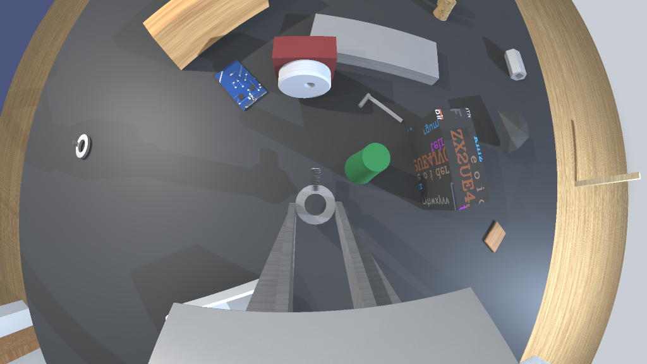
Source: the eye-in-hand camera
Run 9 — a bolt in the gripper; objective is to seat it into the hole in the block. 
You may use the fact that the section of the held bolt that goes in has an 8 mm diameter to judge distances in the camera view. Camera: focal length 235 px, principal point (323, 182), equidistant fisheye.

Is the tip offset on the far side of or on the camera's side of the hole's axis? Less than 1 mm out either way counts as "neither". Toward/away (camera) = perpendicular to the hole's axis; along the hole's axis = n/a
far side
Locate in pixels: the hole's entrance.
(309, 85)
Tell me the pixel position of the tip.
(315, 168)
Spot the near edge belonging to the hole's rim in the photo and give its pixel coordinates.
(309, 82)
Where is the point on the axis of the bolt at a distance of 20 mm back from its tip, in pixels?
(315, 194)
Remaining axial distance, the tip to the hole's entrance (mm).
69.6 mm
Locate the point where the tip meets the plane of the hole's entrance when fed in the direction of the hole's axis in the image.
(314, 89)
